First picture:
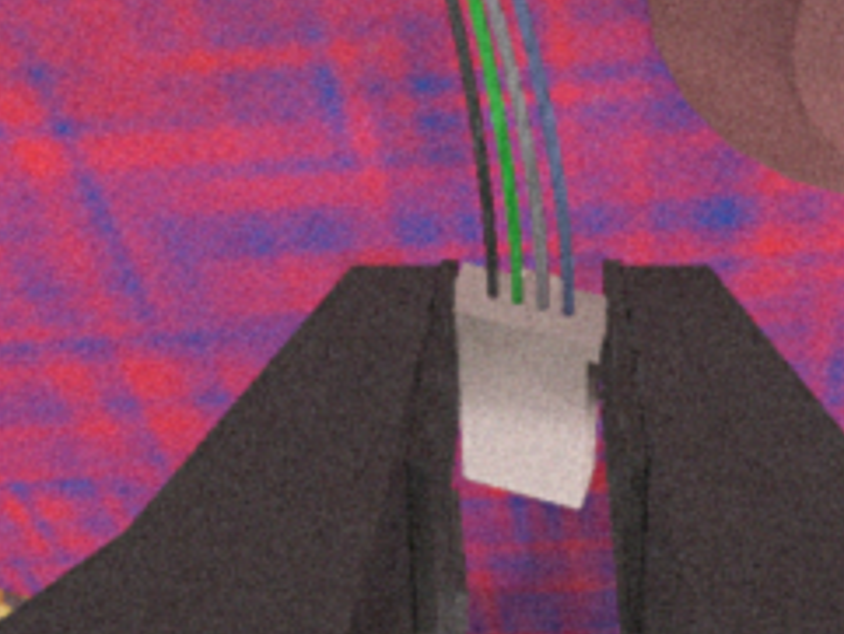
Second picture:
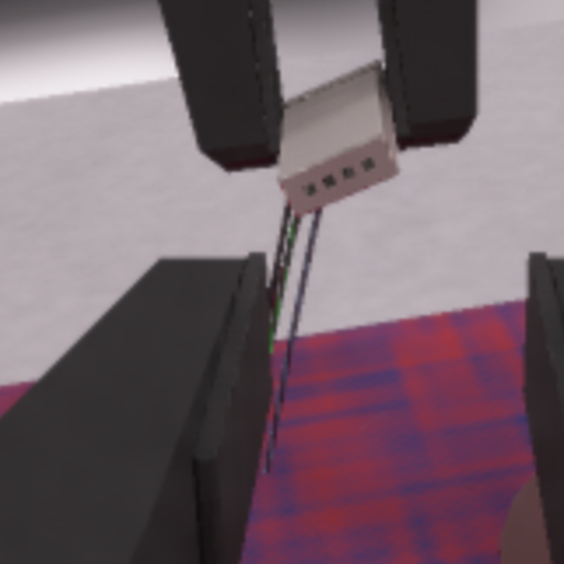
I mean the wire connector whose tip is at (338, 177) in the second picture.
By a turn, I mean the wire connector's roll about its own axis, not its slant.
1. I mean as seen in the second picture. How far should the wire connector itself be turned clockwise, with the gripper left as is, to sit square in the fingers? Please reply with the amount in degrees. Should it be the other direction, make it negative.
17
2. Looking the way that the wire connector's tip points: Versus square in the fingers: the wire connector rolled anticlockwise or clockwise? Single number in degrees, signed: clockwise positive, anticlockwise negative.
17
